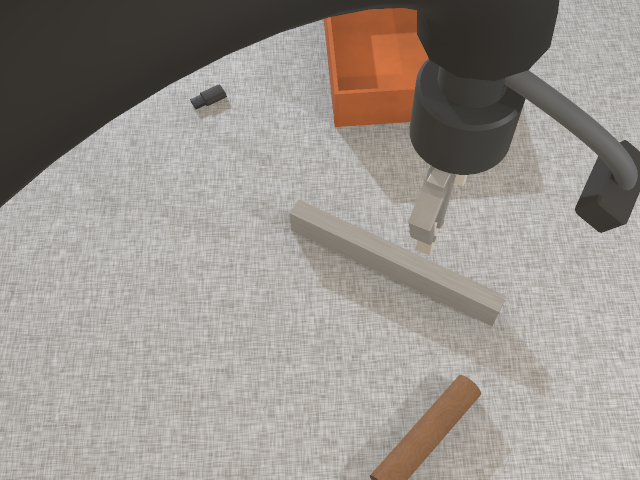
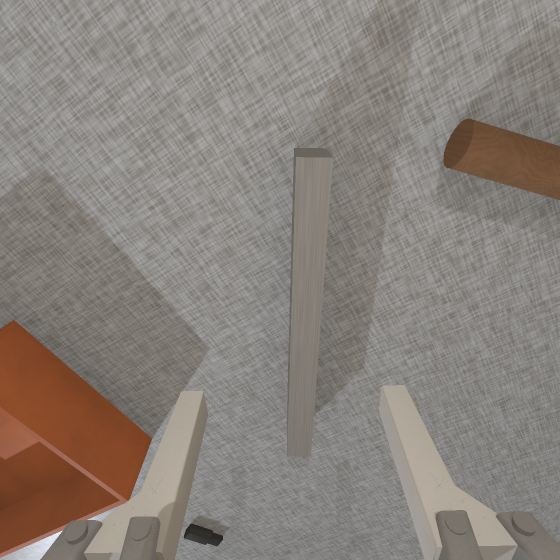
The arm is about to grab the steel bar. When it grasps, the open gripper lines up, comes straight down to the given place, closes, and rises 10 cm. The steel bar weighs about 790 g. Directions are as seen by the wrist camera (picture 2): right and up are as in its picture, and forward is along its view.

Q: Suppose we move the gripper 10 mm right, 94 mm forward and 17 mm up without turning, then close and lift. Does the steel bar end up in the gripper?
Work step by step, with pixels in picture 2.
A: Open fingertips: [254, 323] and [354, 320]
Their height above the table: 15 mm
Way in: clear.
The fingers overlap it by 16 mm from their tips.
Width at the pads: 16 mm
Once gripped, the pads press on it head-on.
Weight: about 790 g
Center of mass: [303, 325], 2 mm horizontally from the middle of where it's gripped
The pads can hold that.
Answer: Yes.

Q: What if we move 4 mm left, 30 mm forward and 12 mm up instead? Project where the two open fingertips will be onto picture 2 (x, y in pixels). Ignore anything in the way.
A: [210, 353] and [350, 348]

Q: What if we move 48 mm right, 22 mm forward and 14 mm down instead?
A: [334, 420] and [484, 416]

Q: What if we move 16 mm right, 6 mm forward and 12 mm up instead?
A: [253, 364] and [419, 359]

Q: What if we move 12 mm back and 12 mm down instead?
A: [198, 454] and [390, 449]

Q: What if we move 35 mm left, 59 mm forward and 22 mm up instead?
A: [162, 322] and [280, 318]

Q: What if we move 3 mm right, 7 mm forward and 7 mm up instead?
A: [218, 377] and [383, 372]

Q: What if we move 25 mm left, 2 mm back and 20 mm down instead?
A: [134, 461] and [309, 457]

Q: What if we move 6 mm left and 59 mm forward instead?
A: [217, 364] and [335, 361]
